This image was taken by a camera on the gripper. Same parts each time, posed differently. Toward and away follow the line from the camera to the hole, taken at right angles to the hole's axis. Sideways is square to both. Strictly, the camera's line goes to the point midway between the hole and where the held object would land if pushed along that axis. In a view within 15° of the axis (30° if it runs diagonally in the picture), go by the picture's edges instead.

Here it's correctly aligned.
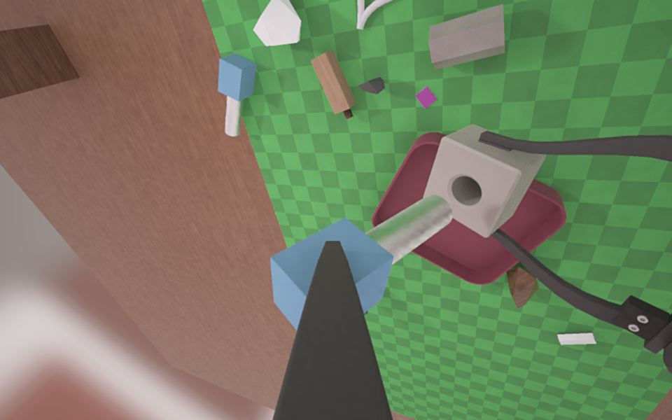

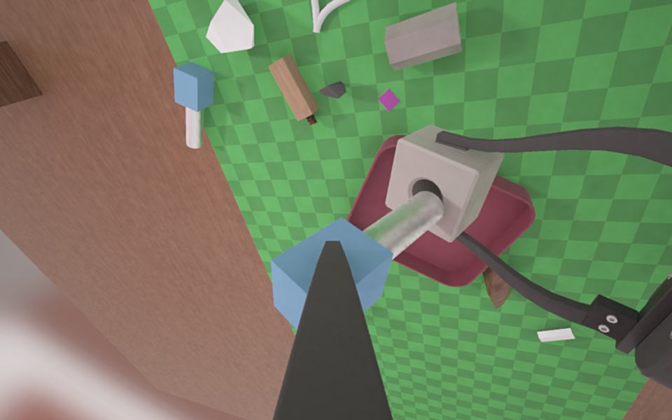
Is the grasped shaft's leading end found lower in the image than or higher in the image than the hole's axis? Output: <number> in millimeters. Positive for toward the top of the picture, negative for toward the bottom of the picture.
-6.2
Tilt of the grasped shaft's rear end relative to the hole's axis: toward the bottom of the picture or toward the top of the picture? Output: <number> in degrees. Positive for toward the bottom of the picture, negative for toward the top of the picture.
0
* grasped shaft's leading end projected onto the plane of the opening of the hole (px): (431, 204)
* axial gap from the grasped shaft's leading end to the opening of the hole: 2.7 mm

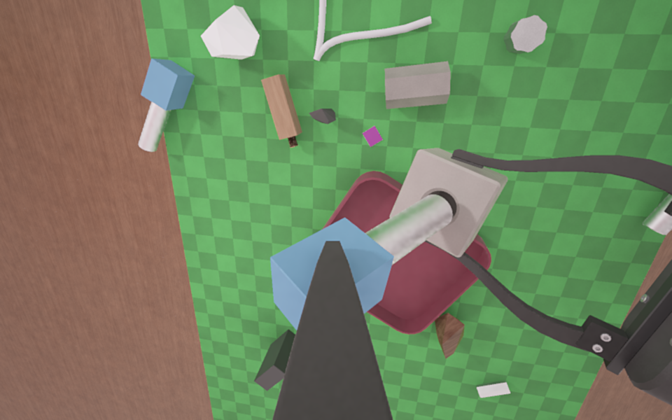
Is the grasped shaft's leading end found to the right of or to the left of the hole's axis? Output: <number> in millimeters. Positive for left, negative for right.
-1.8
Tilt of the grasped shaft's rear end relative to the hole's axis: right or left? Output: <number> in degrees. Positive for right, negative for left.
-16
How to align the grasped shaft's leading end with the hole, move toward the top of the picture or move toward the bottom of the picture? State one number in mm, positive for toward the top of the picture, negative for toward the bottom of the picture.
-0.4
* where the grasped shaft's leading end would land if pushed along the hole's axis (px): (441, 207)
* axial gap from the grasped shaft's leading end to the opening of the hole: 8.6 mm

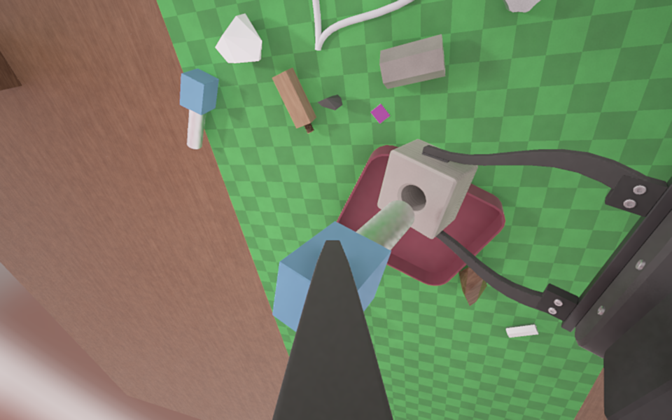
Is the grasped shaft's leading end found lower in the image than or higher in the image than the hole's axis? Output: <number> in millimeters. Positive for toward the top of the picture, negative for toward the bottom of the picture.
-3.9
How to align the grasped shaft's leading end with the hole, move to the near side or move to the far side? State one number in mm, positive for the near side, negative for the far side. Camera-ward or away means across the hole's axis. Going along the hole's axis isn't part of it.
-5.4
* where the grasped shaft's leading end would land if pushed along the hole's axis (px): (420, 200)
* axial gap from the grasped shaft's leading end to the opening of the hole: 25.7 mm

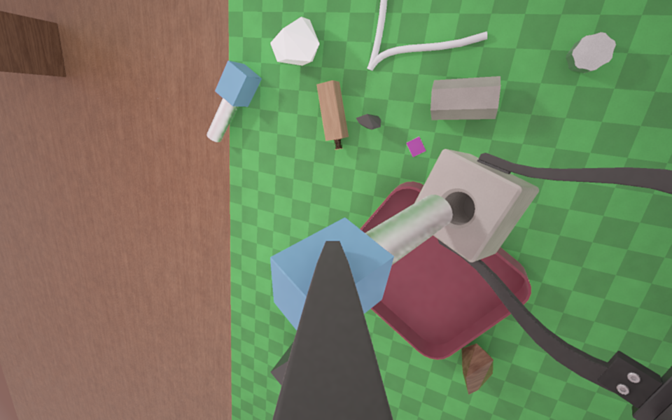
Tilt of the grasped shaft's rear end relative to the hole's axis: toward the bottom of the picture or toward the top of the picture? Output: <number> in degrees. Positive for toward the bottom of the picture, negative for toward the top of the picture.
+19
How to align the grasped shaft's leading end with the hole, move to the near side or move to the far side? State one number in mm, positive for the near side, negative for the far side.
+5.5
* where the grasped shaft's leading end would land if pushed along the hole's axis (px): (447, 209)
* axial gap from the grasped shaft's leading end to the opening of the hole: 12.7 mm

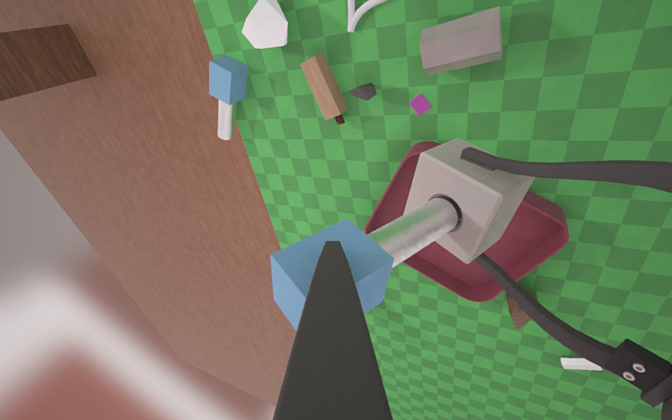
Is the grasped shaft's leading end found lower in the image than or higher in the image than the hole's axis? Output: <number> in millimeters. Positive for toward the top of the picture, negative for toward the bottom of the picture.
0.0
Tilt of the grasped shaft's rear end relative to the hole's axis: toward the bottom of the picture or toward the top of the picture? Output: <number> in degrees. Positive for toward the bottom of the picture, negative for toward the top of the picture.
0
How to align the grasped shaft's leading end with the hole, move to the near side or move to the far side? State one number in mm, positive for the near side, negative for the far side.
-0.1
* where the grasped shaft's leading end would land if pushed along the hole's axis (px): (443, 213)
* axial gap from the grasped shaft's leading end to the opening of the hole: 1.0 mm

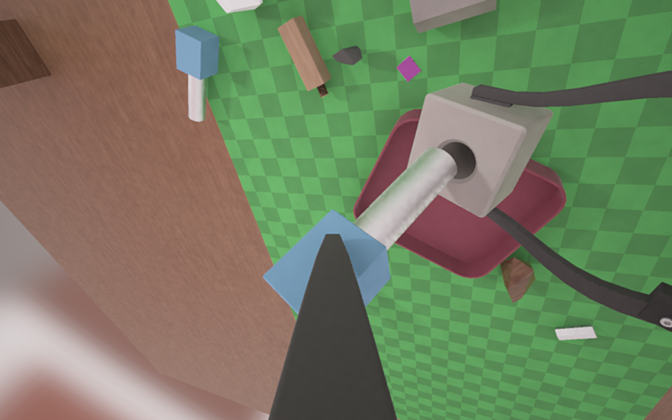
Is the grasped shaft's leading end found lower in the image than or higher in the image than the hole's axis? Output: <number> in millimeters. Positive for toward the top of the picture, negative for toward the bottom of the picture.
+3.7
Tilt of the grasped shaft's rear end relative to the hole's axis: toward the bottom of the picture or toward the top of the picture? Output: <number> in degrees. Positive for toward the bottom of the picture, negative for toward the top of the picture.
+14
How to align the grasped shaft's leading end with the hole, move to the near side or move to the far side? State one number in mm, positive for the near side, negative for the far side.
+3.7
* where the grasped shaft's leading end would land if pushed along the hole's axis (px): (445, 159)
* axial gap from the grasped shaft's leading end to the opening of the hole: 4.8 mm
